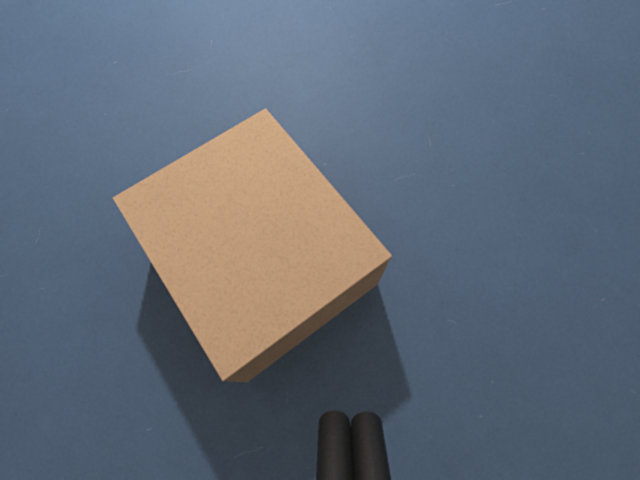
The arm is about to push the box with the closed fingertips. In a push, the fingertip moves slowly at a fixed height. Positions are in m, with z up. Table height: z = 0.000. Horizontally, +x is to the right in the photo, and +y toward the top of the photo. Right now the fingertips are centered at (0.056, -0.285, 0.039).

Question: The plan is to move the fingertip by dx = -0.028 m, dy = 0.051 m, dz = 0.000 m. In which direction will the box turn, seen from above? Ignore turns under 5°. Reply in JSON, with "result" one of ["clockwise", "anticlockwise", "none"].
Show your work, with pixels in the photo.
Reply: The push goes from (350, 427) to (284, 304).
In the photo, it goes mostly up.
The center of mass is at (256, 244). Projected to the push's height, it's at (251, 234).
The push's line passes through the center of mass.
Pushing up, through the center of mass, slides it with almost no turn.
Answer: {"result": "none"}
